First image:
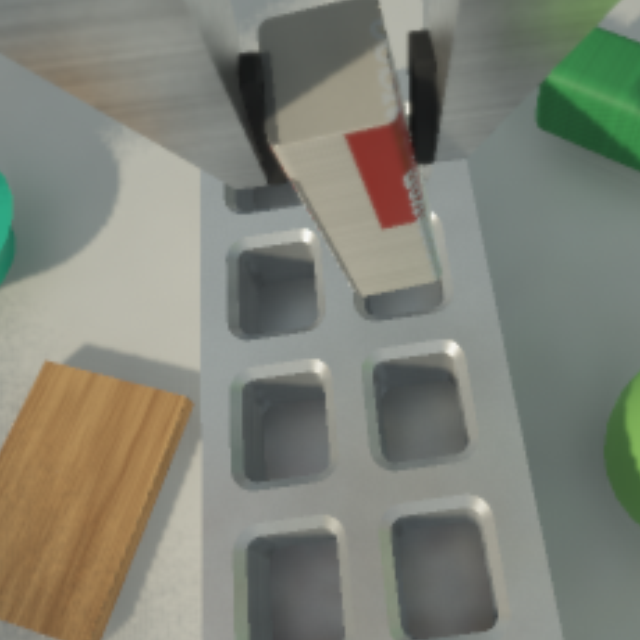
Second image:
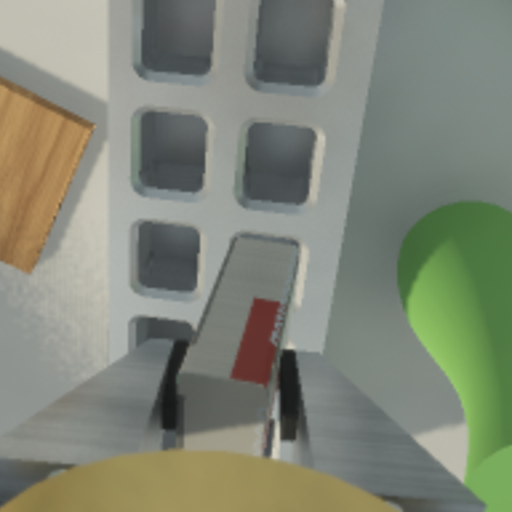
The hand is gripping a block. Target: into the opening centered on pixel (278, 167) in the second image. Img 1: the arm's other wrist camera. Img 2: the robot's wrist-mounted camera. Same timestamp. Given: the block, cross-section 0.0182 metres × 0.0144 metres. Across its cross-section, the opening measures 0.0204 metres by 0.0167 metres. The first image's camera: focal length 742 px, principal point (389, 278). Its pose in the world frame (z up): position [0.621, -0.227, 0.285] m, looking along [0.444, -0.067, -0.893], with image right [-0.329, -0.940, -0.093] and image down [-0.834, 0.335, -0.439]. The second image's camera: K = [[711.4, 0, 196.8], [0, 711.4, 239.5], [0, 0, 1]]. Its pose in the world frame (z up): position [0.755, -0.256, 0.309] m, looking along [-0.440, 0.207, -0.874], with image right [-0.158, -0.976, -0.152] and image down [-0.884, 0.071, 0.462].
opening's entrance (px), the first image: (399, 264)
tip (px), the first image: (390, 239)
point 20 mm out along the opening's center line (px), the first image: (390, 214)
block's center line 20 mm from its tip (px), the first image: (366, 175)
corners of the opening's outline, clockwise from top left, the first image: (354, 228), (431, 216), (446, 302), (364, 314)
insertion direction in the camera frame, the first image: [0.09, 0.44, 0.89]
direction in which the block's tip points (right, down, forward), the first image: [0.17, 0.39, 0.91]
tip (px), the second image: (262, 277)
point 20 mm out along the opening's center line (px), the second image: (273, 201)
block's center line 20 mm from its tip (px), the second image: (245, 334)
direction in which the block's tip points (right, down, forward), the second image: [0.24, -0.49, 0.84]
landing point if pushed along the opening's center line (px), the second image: (271, 212)
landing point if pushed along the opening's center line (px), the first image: (405, 317)
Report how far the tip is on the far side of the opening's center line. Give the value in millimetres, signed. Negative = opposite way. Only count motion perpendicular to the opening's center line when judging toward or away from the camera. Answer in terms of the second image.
12.1
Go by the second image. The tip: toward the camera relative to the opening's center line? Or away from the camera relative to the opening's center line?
away
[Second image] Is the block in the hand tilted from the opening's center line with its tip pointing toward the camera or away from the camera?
toward
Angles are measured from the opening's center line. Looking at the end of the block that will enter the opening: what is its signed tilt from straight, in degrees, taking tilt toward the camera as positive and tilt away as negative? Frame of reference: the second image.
2°
